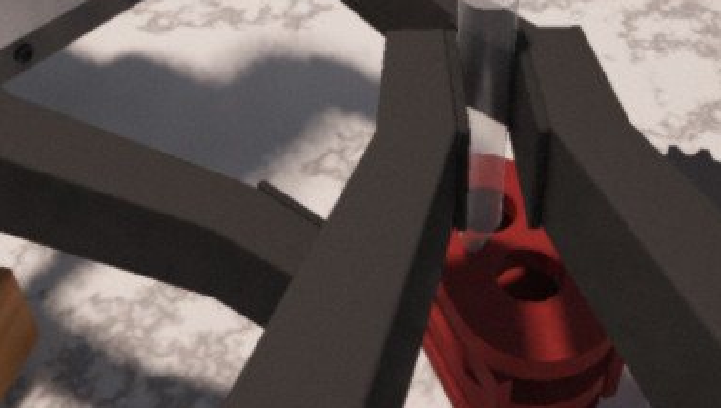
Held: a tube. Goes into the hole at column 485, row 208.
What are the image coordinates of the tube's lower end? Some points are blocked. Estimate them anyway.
(473,247)
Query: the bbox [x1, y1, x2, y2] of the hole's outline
[454, 185, 517, 231]
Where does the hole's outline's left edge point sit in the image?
(454,205)
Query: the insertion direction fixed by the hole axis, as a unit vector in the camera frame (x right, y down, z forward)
[0.02, 0.76, 0.65]
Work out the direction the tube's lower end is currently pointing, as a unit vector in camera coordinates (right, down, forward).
[0.02, 0.78, 0.63]
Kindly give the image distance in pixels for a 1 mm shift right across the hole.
4.8
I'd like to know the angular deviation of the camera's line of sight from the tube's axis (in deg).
42°
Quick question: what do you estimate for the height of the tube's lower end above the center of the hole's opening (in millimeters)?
1.2 mm
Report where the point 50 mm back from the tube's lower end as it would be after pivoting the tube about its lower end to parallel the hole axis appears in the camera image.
(487,47)
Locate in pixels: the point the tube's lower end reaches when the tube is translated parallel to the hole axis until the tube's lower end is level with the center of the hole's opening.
(473,251)
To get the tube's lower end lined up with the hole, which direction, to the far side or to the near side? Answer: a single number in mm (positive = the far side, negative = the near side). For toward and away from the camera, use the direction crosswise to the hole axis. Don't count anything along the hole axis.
12.1
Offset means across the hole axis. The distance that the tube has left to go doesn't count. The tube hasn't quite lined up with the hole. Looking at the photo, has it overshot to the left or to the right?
It has overshot to the left.
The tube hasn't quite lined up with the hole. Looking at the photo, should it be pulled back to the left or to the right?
It should be pulled back to the right.
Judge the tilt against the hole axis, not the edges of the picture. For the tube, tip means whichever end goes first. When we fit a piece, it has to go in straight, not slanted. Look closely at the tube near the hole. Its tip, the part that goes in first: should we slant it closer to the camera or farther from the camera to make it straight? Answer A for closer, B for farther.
B
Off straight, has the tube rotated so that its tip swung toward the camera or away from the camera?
Toward the camera
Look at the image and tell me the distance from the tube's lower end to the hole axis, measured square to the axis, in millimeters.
12.2 mm
